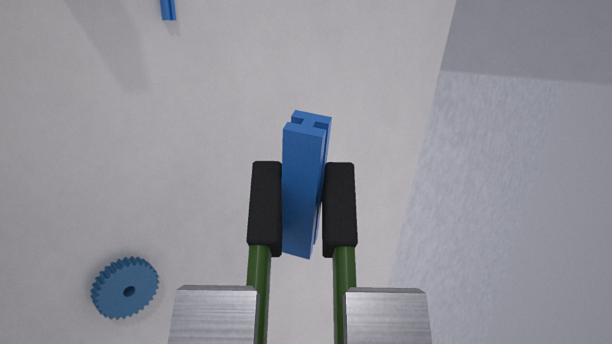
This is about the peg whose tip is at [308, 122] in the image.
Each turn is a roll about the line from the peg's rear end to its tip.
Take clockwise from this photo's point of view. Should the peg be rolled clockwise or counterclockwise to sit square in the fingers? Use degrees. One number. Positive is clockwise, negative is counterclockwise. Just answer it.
-16.1
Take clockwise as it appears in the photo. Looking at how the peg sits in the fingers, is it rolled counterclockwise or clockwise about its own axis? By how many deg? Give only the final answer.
Clockwise, 16.1 degrees
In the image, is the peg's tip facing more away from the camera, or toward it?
Toward
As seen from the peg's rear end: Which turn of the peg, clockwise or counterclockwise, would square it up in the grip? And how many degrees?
Clockwise, 16.1 degrees
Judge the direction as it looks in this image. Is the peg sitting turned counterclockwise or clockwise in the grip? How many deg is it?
Clockwise, 16.1 degrees
